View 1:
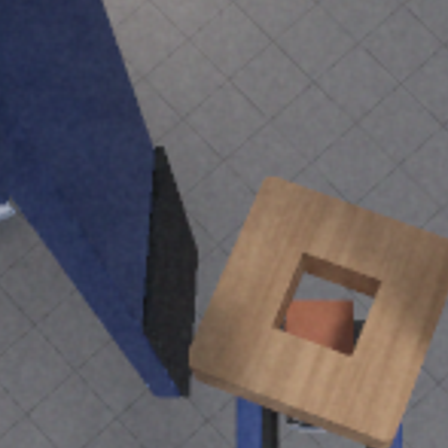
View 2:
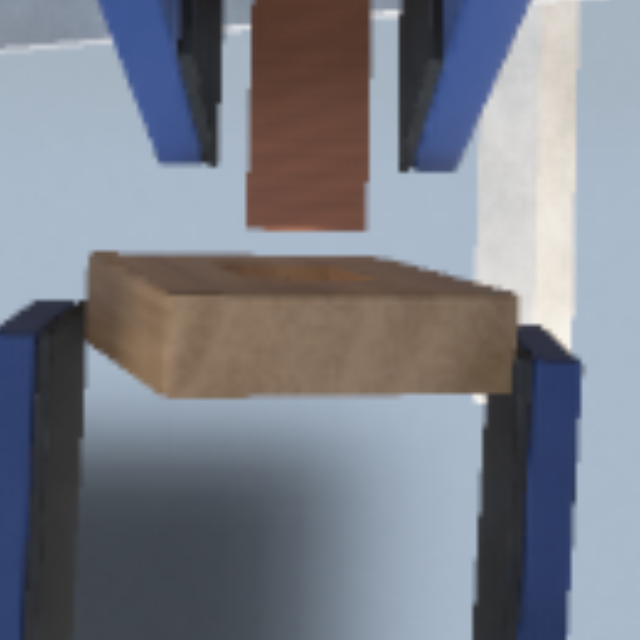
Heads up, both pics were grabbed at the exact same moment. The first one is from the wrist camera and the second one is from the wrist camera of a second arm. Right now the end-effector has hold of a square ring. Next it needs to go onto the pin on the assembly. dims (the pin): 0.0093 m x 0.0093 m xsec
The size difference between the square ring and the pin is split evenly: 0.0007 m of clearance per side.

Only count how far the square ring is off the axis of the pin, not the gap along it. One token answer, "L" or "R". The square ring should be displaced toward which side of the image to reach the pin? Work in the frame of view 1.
L
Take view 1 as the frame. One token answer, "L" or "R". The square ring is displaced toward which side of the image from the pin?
R
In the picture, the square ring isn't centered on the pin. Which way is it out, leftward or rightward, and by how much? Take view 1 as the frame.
Rightward, 1.1 mm
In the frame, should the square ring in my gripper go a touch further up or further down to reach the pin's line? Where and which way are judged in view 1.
down
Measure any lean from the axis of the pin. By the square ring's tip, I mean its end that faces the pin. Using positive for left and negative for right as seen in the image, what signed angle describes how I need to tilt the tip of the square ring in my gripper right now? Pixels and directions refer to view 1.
-1.6°
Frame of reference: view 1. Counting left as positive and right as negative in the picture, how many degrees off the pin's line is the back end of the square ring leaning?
-1.6°
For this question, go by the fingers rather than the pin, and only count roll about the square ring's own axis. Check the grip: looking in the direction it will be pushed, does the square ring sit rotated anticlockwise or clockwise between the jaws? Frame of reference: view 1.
It sits rotated clockwise between the jaws.
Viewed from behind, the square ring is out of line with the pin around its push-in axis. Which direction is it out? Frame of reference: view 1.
Clockwise
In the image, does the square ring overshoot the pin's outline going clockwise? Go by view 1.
Yes.
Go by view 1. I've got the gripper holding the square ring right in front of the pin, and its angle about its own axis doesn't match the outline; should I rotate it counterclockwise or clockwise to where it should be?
Rotate it 20.1° counterclockwise.
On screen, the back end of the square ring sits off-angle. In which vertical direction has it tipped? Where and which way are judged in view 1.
Up
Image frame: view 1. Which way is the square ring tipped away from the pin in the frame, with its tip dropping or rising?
dropping
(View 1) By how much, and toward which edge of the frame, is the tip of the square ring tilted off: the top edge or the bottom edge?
5.2° toward the bottom edge
